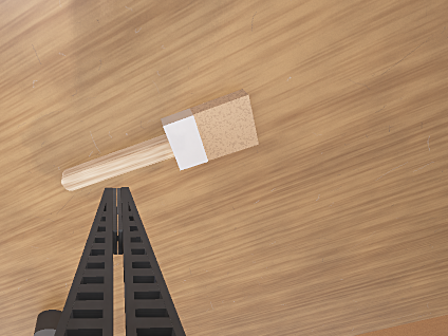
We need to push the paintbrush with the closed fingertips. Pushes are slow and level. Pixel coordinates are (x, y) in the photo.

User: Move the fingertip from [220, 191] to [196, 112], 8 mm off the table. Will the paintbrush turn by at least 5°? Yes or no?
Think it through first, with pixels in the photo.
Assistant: In the photo, it goes mostly up.
The center of mass is at [172, 144].
The push's line passes right of the center of mass.
Pushing up, right of the center of mass, turns it counterclockwise.
Answer: Yes
